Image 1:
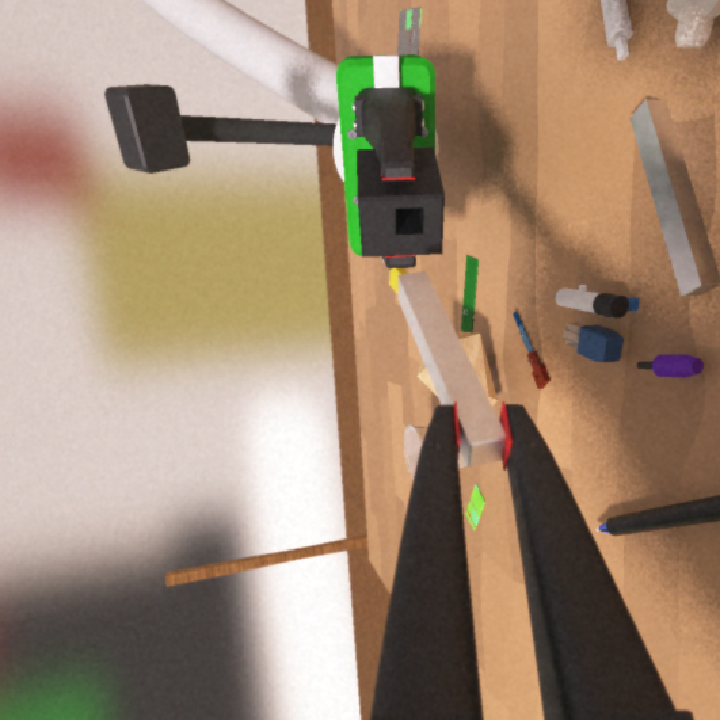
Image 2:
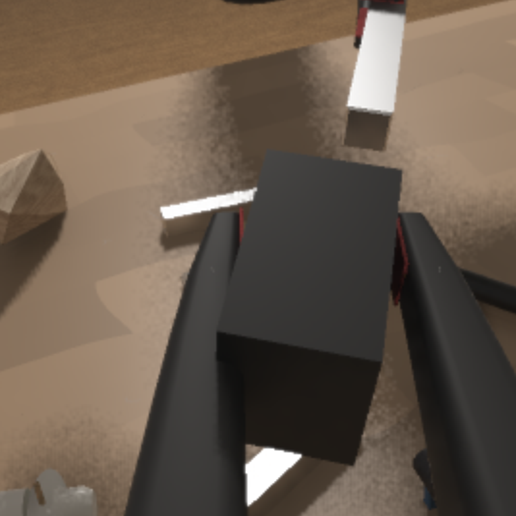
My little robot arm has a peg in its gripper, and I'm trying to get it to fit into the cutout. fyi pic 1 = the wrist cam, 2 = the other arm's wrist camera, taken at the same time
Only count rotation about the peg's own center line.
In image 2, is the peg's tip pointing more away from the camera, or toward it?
toward
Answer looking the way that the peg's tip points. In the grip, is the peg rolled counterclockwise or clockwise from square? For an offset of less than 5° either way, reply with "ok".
ok
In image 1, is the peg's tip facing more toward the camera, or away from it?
away
